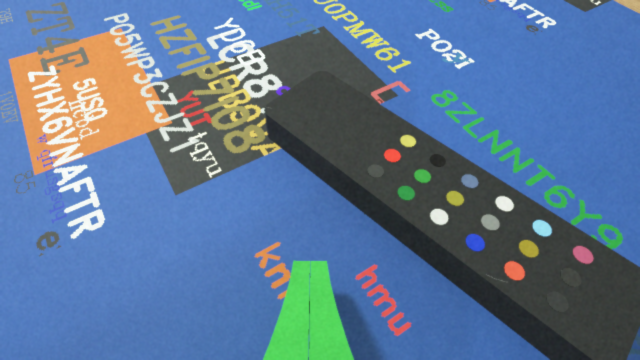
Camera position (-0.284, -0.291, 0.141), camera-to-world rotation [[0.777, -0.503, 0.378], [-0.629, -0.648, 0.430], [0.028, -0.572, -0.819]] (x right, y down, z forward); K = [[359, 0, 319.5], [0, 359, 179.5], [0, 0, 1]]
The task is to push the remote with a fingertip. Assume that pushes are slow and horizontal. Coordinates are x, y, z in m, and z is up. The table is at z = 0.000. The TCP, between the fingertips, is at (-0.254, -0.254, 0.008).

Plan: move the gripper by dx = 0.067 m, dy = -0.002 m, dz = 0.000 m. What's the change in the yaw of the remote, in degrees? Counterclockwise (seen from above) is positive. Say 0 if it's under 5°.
0

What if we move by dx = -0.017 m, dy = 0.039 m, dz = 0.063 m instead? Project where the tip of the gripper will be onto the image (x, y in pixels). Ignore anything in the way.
(172, 121)

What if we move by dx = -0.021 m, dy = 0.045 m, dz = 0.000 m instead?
(201, 224)

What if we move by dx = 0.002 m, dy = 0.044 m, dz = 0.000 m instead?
(251, 197)
